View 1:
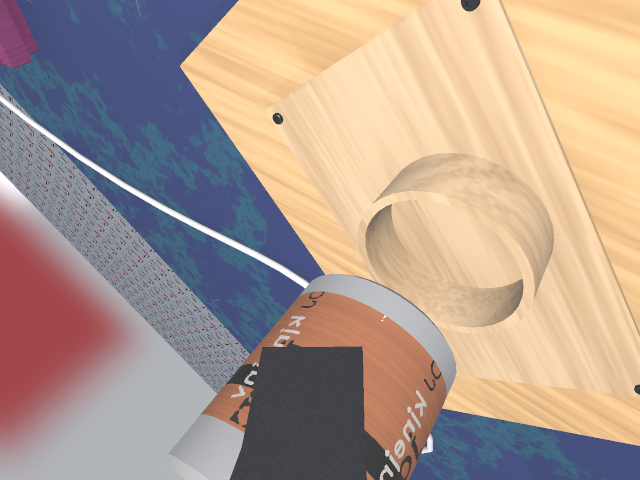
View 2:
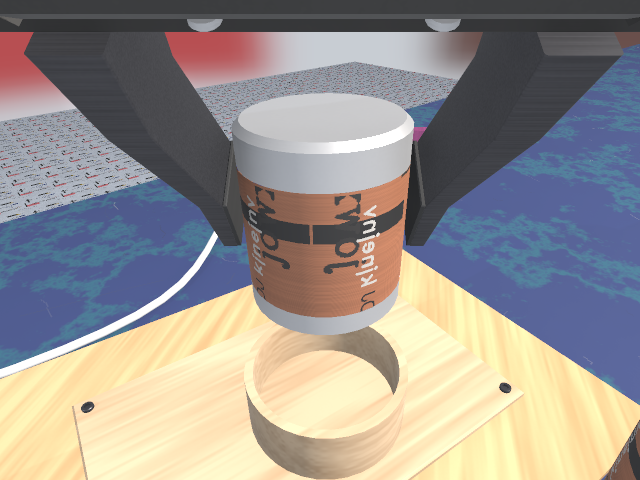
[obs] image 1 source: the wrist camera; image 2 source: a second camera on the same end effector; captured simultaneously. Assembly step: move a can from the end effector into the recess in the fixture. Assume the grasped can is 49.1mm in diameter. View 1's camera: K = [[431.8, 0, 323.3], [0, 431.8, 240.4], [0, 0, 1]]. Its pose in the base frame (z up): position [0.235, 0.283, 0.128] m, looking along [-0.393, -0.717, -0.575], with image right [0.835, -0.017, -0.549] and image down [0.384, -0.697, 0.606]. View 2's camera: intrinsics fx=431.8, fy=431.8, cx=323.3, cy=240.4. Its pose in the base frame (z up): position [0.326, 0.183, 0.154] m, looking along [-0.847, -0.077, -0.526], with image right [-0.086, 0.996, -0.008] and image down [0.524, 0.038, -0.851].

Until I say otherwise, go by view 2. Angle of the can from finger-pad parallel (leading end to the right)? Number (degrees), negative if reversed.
1
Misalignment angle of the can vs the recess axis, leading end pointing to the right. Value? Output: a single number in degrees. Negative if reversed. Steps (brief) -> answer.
Leading end at (325, 288)
50 mm back along its center line: (323, 148)
If it were straight, that would be at (324, 147)
The difference has a component of 1.7 px to the left
At about 3.54 px/mm, that's 1.7 / 3.54 = 0.5 mm
Its back end leans asin(0.5 / 50) = 1° that way, so its leading end points to the right
Answer: 1
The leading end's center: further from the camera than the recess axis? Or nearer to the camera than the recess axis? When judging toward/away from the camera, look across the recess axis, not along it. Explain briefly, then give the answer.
View 2: leading end at (325, 288), recess at (326, 364)
View 1: leading end at (377, 332), recess at (436, 268)
Let g be the gap along the axis, d the offset away from view 2's camera, and s the offset to the right in view 2
s ≈ 0.1 mm
In view 2 it looks 25.3 mm out along the axis: 0.67 g + 0.74 d = 25.3
In view 1 it looks -4.8 mm across the axis (right is positive): -0.96 d - 0.28 s = -4.8
Solving: g = 32.3 mm, d = 5.0 mm
Answer: Further
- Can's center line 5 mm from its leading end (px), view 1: (369, 345)
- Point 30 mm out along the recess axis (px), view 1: (395, 334)
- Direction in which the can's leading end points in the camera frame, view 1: [0.54, -0.62, 0.57]
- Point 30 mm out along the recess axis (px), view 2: (325, 302)
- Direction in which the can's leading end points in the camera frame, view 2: [0.02, 0.84, 0.54]
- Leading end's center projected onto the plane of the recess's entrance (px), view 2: (326, 354)
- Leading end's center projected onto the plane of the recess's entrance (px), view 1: (422, 263)
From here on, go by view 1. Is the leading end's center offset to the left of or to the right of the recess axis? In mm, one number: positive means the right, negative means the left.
-4.7
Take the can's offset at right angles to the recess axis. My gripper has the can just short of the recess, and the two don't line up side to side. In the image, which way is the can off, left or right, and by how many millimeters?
Left, 4.7 mm
